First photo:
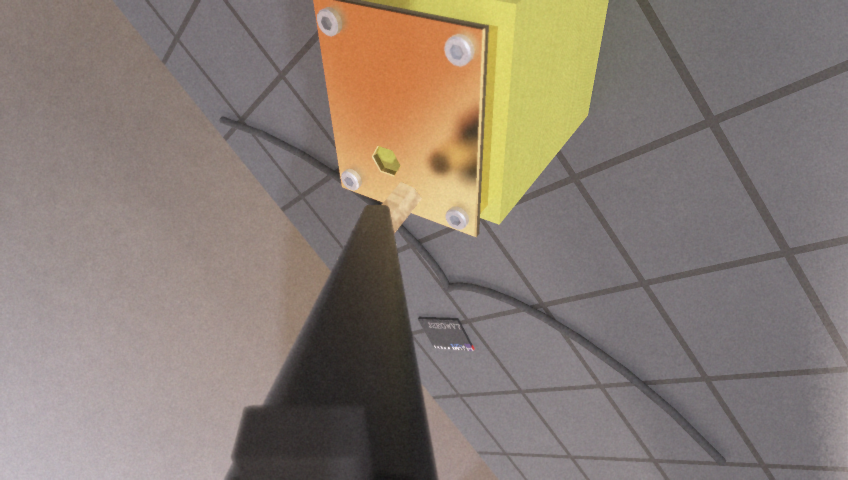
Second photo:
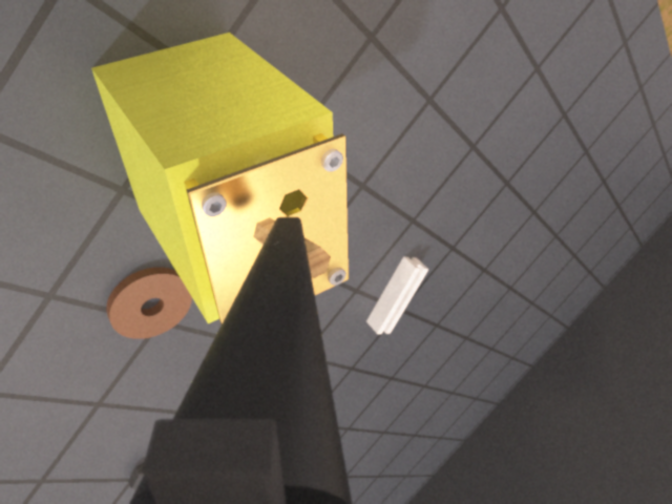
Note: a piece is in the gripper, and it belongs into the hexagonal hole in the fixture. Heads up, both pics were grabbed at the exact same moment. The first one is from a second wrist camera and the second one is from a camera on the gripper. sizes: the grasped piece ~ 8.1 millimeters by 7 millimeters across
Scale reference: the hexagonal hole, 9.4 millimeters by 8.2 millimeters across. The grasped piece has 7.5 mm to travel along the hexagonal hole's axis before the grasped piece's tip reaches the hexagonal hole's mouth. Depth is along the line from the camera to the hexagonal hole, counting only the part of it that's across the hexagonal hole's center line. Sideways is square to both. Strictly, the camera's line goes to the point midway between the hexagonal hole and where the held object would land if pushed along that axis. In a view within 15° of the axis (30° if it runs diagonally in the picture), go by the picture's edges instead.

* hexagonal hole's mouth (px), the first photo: (386, 161)
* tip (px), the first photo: (410, 192)
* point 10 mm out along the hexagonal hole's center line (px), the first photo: (364, 179)
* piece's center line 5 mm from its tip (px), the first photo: (399, 205)
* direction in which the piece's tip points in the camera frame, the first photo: [0.56, -0.73, 0.39]
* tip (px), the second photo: (265, 231)
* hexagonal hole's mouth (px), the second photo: (293, 203)
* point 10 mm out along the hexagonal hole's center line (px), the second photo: (310, 221)
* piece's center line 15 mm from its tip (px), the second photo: (292, 248)
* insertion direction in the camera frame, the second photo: [-0.53, -0.57, 0.63]
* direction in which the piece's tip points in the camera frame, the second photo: [-0.56, -0.32, 0.77]
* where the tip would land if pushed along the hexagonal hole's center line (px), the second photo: (253, 216)
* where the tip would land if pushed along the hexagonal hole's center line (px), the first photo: (425, 177)
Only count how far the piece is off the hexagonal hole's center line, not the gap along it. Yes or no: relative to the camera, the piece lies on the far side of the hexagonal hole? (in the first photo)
No
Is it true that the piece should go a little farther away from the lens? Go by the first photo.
Yes
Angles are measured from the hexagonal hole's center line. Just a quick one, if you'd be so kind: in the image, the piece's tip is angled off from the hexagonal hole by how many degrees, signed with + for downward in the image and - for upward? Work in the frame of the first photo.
-7°
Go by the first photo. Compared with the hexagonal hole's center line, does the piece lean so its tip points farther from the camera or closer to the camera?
closer
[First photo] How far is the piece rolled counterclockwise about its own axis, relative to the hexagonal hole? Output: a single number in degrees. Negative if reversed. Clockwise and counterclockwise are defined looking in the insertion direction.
-2
